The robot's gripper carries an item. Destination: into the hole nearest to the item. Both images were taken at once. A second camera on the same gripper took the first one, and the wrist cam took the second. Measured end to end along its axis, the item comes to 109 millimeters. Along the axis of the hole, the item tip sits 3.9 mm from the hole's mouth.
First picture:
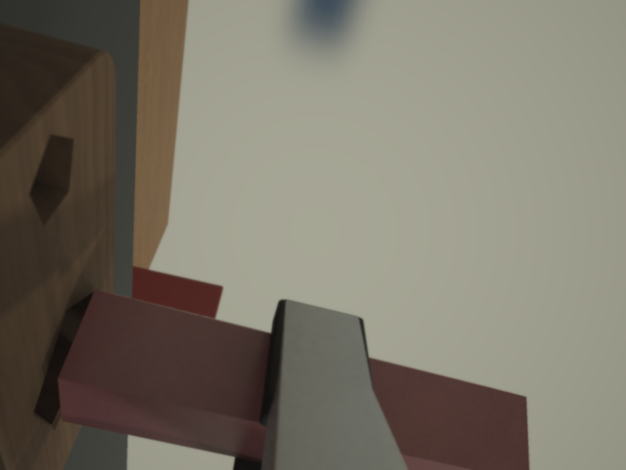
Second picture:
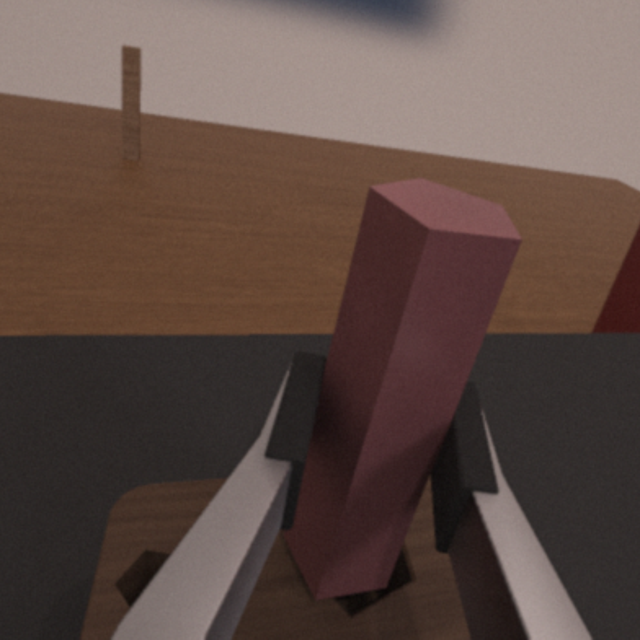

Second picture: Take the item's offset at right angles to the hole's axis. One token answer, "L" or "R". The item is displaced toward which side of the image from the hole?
L

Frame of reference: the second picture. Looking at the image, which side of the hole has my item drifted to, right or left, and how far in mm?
Left, 5.4 mm

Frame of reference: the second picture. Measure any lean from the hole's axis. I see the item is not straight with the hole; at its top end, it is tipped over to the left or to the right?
It is tipped to the right.

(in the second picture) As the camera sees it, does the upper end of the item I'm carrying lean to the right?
Yes

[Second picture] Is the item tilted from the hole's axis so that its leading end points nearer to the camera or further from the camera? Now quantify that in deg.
0°

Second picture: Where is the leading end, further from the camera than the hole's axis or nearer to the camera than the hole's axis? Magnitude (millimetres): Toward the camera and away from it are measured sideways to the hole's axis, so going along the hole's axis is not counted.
Nearer, 2.8 mm

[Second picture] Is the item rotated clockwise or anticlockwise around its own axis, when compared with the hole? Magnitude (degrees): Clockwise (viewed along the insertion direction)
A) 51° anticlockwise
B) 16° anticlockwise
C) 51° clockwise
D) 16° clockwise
D
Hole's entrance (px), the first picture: (70, 358)
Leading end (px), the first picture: (85, 347)
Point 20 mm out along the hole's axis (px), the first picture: (152, 374)
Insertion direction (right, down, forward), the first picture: [-0.96, -0.24, -0.13]
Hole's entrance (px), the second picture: (358, 550)
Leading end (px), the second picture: (341, 545)
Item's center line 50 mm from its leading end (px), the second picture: (381, 418)
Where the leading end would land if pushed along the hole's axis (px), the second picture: (338, 554)
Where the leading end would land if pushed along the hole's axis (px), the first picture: (69, 344)

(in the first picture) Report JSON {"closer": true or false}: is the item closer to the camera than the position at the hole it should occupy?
{"closer": true}

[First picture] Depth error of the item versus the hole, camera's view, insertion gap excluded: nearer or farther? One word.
nearer
